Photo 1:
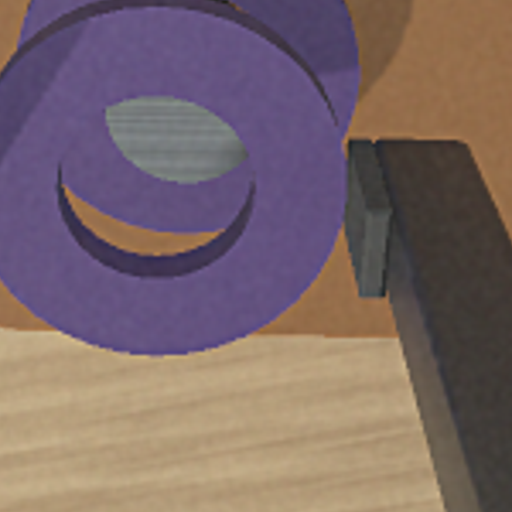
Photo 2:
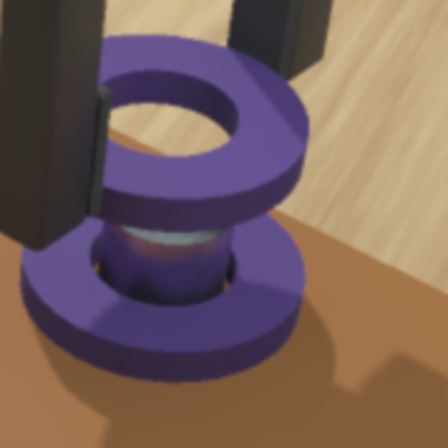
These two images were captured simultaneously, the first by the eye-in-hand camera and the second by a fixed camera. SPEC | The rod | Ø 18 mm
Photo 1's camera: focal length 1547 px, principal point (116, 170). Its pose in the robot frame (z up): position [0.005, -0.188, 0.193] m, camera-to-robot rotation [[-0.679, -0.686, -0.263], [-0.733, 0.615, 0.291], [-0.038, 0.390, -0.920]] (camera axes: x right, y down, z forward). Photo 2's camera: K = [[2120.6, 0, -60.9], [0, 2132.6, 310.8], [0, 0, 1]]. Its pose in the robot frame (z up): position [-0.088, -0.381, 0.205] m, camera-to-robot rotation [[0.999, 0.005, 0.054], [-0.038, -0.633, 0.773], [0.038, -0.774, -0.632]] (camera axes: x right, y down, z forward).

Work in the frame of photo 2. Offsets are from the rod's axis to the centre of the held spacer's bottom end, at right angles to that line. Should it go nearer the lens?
Yes
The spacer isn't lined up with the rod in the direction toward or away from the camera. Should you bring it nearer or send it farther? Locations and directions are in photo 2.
Nearer
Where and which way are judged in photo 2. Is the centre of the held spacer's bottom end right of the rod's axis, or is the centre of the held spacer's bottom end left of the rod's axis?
left
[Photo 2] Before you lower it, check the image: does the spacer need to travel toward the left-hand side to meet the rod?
No
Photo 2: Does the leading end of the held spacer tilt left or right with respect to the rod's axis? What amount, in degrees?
0°
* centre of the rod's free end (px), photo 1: (186, 107)
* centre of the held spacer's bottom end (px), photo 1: (156, 168)
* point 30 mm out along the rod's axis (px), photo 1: (188, 222)
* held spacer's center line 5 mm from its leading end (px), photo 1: (156, 187)
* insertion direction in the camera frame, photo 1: [0.04, -0.39, 0.92]
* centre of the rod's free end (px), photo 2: (170, 204)
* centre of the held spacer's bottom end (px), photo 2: (159, 146)
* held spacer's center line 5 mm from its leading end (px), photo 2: (162, 116)
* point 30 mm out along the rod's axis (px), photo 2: (195, 14)
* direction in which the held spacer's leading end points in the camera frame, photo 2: [-0.04, 0.77, 0.63]
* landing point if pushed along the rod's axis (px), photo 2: (154, 179)
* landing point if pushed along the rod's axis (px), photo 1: (157, 149)
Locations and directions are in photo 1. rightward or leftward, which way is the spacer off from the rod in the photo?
leftward
